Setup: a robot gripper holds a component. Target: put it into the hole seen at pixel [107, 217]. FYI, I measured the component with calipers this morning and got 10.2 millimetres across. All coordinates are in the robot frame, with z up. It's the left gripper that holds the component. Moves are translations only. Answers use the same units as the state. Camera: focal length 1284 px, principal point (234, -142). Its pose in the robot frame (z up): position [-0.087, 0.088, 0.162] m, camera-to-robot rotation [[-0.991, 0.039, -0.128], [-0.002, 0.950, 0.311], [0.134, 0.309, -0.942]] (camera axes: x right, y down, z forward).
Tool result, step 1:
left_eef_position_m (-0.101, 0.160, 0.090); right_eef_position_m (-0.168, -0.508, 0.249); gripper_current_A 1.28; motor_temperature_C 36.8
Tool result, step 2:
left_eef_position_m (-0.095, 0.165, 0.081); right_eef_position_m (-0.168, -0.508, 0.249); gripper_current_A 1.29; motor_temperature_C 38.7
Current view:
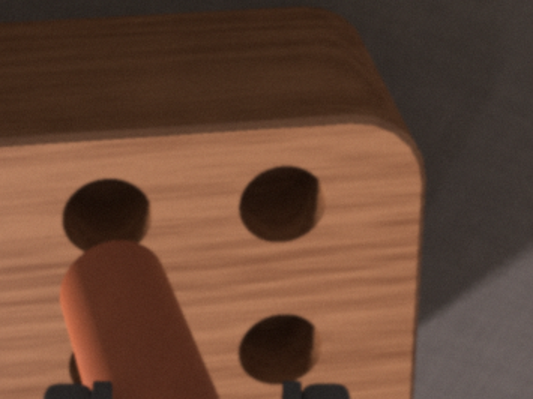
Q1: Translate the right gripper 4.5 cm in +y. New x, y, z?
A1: (-0.168, -0.463, 0.249)
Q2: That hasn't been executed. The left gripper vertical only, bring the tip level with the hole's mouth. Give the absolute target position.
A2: (-0.095, 0.165, 0.055)
